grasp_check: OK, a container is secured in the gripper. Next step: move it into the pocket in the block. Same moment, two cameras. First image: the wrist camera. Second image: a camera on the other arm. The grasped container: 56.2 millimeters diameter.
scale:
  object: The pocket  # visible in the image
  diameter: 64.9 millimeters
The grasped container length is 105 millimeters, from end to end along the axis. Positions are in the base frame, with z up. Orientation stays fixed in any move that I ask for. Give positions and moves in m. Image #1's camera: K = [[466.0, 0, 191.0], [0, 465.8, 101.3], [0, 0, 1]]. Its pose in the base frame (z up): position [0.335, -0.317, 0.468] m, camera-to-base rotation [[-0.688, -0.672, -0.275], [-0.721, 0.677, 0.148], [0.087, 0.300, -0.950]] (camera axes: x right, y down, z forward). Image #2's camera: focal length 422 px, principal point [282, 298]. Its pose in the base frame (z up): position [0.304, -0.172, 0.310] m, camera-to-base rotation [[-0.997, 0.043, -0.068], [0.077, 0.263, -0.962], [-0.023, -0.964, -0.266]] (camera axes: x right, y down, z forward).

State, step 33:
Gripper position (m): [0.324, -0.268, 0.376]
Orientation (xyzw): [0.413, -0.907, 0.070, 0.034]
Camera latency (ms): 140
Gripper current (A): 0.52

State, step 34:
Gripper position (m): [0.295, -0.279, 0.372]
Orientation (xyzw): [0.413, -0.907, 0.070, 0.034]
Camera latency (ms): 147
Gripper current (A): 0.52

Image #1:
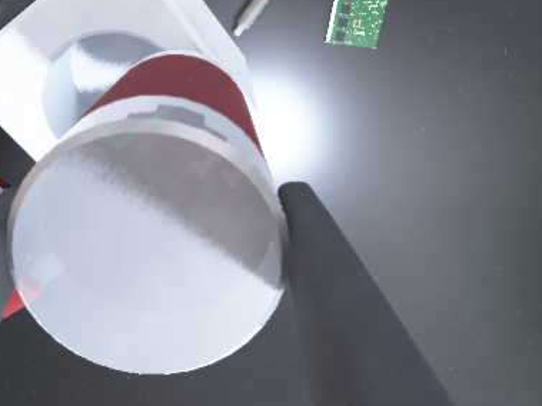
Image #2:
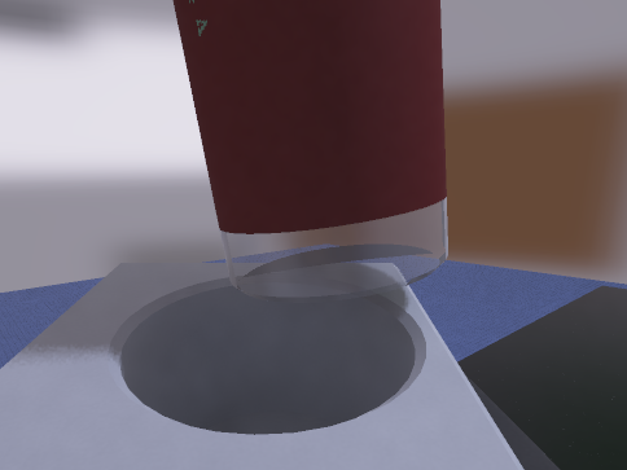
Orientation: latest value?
[0.413, -0.907, 0.070, 0.034]
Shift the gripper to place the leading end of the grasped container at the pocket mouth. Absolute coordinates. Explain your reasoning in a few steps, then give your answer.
Now at [0.295, -0.279, 0.372]
Move by [0.019, 0.018, -0.010]
x: 0.295 + 0.019 = 0.314
y: -0.279 + 0.018 = -0.261
z: 0.372 - 0.010 = 0.362
Final answer: [0.314, -0.261, 0.362]
